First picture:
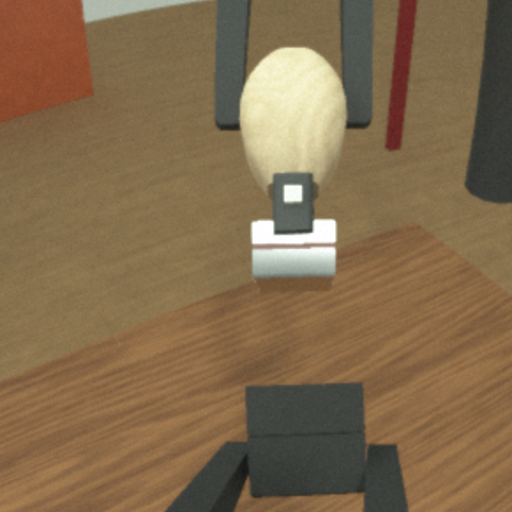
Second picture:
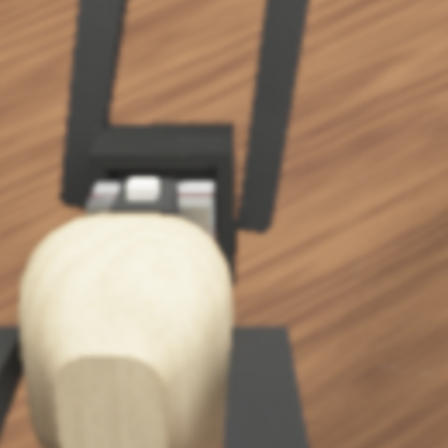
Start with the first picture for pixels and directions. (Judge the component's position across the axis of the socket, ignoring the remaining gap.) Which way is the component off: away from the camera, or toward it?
toward
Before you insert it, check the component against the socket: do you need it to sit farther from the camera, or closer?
Farther
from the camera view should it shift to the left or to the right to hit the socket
to the right
